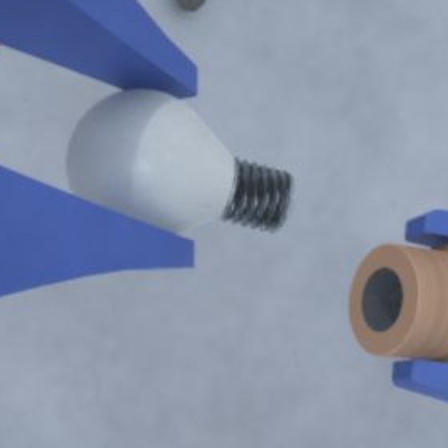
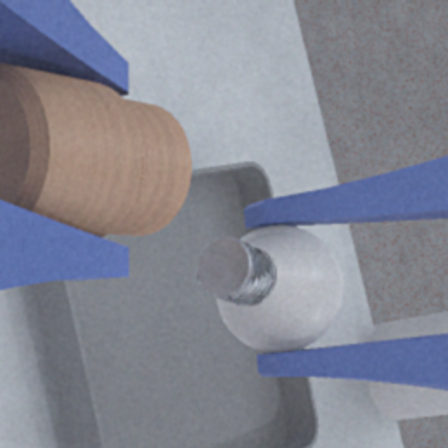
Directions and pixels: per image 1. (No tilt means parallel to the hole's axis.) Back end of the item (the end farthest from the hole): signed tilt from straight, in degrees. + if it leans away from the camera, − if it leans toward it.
11°
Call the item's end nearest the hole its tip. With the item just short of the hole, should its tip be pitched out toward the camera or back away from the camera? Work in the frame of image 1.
Back away from the camera
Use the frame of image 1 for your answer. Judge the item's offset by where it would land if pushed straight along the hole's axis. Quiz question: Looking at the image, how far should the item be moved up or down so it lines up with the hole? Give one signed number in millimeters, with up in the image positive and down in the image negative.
-15.6 mm
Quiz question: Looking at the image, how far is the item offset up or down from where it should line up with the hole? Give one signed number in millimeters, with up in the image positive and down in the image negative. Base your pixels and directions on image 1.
+15.6 mm
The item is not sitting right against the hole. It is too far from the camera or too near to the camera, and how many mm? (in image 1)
Too far from the camera, by 3.9 mm.
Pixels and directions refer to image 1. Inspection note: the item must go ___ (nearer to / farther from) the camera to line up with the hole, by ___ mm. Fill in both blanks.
Nearer to, 3.9 mm
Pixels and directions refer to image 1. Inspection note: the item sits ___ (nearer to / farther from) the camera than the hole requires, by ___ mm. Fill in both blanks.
Farther from, 3.9 mm
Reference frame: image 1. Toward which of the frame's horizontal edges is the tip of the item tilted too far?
Toward the bottom edge
